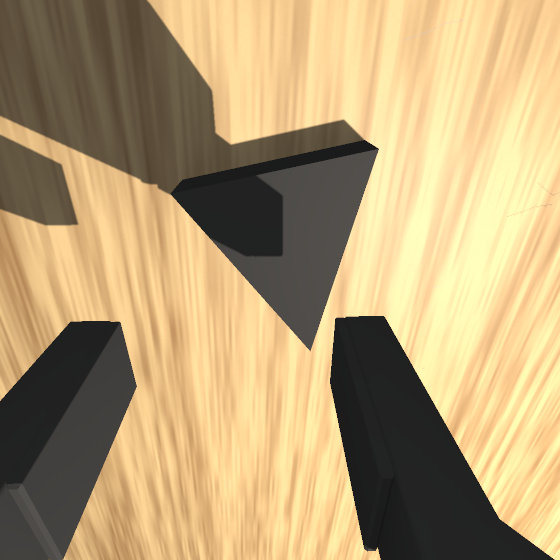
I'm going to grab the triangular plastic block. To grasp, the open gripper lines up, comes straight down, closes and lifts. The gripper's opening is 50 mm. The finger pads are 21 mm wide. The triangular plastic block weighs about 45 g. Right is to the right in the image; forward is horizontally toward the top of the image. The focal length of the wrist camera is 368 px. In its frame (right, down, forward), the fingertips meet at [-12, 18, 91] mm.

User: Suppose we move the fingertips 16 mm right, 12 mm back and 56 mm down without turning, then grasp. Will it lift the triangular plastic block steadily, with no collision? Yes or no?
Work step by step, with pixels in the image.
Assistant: Open fingertips: [222, 283] and [348, 281]
Their height above the table: 11 mm
Way in: clear.
The fingers overlap it by 8 mm from their tips.
Width at the pads: 36 mm
Once gripped, the pads press on it about 25° from head-on.
Weight: about 45 g
Center of mass: [286, 232], 20 mm horizontally from the middle of where it's gripped
The pads can hold that.
Answer: Yes

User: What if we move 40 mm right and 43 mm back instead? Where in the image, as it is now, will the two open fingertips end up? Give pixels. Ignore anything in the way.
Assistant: [290, 462] and [452, 458]

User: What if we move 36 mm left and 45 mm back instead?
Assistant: [39, 473] and [206, 468]

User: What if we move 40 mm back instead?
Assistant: [156, 459] and [323, 454]

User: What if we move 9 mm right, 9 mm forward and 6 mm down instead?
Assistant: [165, 309] and [364, 305]
